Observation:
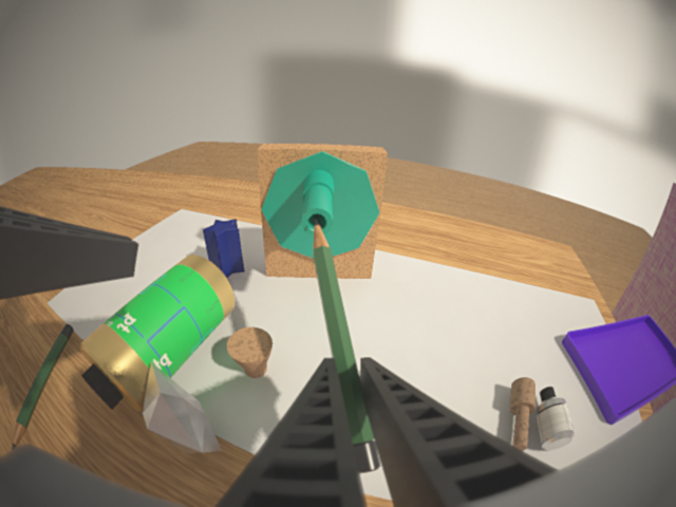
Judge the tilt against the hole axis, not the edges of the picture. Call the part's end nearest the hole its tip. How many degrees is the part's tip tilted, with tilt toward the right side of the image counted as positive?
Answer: -11°
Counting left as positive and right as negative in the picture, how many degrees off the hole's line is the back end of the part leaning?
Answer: -11°
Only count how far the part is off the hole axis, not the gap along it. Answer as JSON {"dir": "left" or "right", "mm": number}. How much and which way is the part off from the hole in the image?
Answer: {"dir": "left", "mm": 1}
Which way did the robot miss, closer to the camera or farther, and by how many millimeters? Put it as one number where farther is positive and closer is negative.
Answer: -3 mm
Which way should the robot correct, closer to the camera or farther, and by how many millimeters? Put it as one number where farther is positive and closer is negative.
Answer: +3 mm
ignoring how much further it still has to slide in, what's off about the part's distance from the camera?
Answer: it's too close
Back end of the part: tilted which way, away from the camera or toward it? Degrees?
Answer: Away from the camera, 22°
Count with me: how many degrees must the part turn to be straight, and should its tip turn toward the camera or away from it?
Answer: 22 degrees, away from the camera.
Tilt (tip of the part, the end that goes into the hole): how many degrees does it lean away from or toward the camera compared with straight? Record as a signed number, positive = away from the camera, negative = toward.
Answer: -22°
